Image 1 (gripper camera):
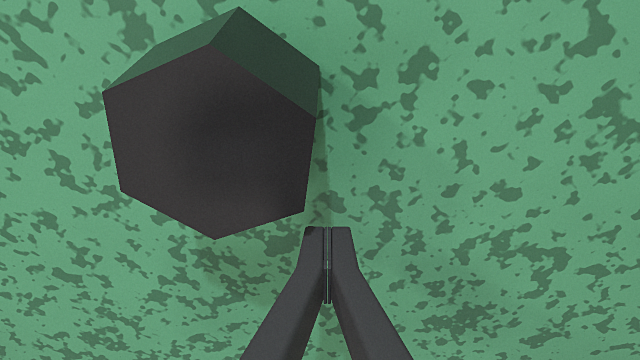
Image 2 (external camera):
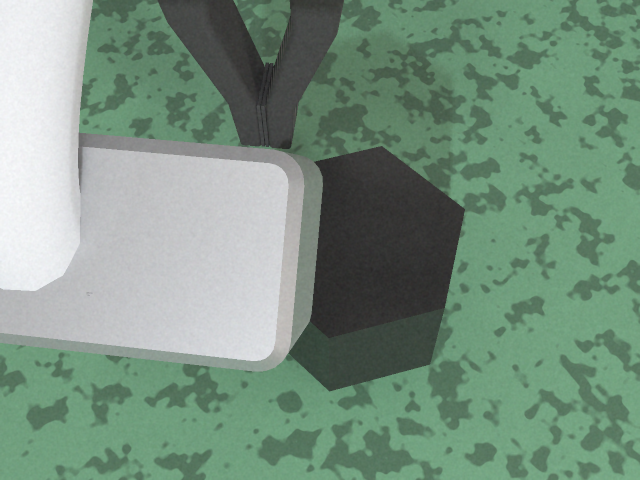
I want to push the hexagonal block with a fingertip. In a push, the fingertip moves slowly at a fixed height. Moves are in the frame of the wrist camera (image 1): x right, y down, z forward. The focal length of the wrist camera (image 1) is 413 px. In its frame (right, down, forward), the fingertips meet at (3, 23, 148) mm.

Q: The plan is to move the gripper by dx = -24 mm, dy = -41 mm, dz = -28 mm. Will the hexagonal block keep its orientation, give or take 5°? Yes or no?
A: No
